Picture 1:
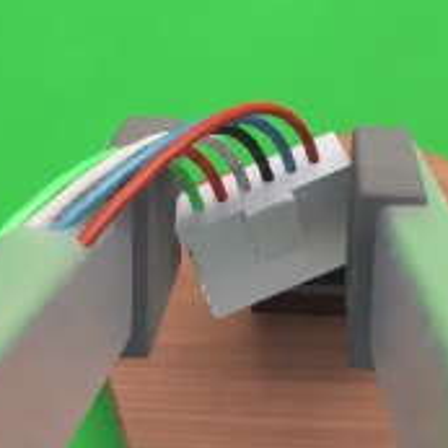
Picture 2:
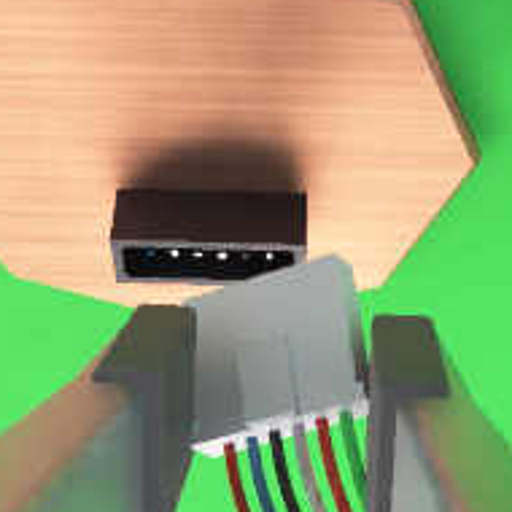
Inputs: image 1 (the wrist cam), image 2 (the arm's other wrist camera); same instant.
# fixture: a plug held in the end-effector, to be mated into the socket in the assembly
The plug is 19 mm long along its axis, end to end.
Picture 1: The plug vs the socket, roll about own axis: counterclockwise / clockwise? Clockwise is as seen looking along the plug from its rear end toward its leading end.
Counterclockwise
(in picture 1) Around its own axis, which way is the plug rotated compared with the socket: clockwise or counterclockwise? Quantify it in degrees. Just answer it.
25.5° counterclockwise
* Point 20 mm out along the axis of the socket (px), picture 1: (344, 202)
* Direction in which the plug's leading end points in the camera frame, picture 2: [-0.14, -0.91, 0.39]
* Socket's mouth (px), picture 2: (209, 264)
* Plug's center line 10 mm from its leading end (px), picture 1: (270, 226)
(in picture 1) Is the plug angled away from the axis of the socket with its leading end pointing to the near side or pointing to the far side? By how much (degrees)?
13.9° to the near side
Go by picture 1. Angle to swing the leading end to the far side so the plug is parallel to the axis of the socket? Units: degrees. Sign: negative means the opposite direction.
+13.9
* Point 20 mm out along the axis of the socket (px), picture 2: (197, 398)
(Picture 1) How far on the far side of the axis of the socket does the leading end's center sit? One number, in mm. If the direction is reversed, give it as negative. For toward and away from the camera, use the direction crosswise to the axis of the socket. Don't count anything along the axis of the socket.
-3.6
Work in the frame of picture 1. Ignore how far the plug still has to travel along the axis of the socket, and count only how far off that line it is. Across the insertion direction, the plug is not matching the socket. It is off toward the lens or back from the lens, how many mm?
Toward the lens, 3.6 mm.
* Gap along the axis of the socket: 5.7 mm
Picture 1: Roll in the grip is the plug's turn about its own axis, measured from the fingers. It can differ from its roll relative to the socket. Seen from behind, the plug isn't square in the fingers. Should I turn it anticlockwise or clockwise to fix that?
clockwise
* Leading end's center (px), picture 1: (283, 273)
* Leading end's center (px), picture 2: (265, 282)
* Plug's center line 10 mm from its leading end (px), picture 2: (276, 359)
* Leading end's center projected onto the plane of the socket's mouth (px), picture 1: (284, 288)
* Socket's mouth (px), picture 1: (341, 263)
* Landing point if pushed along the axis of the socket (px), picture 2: (268, 246)
